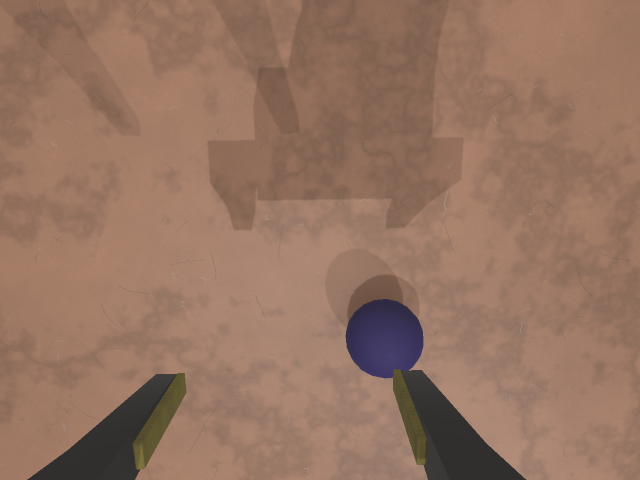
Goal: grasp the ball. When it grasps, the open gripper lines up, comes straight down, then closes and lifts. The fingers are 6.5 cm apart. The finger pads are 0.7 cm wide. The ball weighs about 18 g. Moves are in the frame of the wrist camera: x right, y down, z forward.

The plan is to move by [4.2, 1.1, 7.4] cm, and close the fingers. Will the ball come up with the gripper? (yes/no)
yes

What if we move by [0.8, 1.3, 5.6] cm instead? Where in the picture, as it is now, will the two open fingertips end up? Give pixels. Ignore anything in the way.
[245, 368] and [389, 366]

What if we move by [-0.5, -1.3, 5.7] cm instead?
[215, 311] and [359, 308]

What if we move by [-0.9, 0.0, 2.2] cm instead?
[182, 361] and [358, 358]

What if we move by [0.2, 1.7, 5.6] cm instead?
[231, 378] and [376, 376]

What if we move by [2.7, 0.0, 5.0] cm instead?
[284, 342] and [433, 340]

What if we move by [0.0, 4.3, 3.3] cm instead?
[213, 463] and [378, 460]

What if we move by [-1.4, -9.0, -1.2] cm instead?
[121, 81] and [349, 77]
